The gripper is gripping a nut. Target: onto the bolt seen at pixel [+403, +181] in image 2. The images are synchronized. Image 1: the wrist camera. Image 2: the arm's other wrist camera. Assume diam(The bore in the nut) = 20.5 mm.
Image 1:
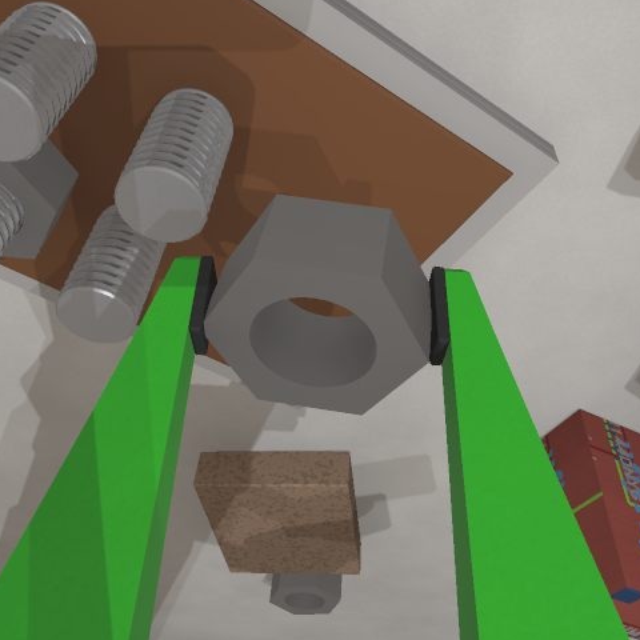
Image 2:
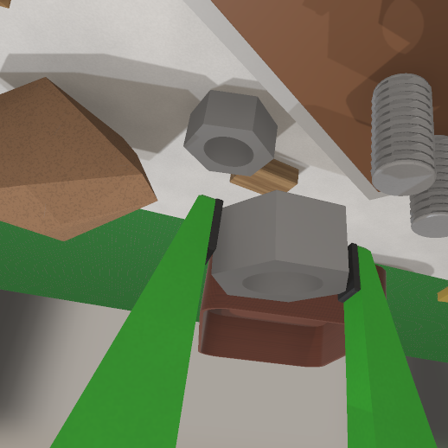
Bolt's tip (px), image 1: (160, 207)
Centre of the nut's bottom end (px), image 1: (328, 275)
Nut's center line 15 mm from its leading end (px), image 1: (314, 336)
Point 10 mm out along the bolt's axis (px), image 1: (147, 237)
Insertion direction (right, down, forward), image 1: [0.05, -0.68, 0.73]
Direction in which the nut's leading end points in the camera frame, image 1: [0.15, -0.67, 0.73]
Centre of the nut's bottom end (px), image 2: (283, 222)
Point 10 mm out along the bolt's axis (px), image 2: (403, 209)
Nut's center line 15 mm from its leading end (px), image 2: (282, 276)
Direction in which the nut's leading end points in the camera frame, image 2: [0.00, -0.93, 0.37]
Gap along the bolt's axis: 23 mm
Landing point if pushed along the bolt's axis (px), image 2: (290, 151)
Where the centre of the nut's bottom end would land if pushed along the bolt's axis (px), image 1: (335, 200)

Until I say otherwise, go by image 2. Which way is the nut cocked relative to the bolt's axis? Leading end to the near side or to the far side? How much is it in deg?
Near side, 2.9°

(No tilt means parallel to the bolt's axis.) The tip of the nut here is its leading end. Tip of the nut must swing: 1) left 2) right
2

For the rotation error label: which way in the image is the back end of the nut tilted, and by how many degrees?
Right, 4.4°

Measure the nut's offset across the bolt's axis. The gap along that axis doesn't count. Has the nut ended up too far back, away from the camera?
No

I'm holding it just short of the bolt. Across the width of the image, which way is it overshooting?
To the left.

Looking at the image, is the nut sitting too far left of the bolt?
Yes

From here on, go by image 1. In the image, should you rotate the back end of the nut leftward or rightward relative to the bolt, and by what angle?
Rightward, 5.2°

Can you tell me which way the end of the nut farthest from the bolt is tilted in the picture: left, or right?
Left

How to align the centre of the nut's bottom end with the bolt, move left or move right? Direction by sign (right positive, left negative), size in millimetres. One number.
-34

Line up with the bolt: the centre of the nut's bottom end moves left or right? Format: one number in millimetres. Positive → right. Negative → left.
-34
